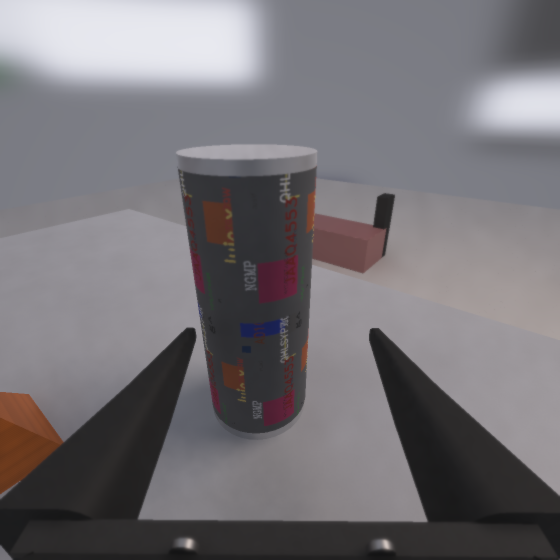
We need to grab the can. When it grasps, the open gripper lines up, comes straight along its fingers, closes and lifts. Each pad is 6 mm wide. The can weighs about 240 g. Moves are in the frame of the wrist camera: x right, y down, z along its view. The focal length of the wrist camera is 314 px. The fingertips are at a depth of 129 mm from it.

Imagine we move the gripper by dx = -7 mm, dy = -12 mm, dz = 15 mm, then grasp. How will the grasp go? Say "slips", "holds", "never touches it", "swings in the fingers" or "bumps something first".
holds

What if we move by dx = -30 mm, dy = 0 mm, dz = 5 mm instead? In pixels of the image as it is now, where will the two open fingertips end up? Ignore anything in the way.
(128, 330) and (294, 331)

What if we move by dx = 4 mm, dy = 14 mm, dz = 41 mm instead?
(224, 345) and (355, 346)

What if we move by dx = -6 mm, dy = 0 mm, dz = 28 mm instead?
(198, 323) and (340, 323)

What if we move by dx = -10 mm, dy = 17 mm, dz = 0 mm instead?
(172, 373) and (345, 374)
